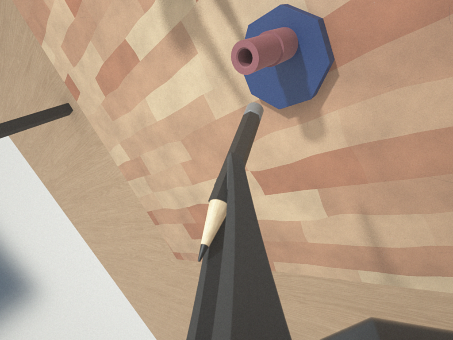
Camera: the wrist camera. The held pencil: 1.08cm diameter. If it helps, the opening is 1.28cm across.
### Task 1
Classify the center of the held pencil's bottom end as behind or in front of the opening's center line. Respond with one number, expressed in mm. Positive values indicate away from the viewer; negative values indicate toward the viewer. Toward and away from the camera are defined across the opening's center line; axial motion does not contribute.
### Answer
-21.9
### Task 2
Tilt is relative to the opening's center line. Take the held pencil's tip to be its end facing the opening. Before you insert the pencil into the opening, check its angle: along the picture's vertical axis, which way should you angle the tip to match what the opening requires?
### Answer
Down
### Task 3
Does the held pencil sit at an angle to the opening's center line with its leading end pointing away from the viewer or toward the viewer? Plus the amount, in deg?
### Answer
Away, 8°
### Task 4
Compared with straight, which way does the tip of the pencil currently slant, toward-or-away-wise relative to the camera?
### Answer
Away from the camera
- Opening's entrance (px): [244, 58]
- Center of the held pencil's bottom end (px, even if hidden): [255, 108]
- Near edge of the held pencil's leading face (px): [261, 106]
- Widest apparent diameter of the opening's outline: 18 px
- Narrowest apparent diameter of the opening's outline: 14 px
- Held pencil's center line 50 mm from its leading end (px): [233, 168]
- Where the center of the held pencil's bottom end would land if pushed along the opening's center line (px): [285, 89]
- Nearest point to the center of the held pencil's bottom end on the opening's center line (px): [208, 70]
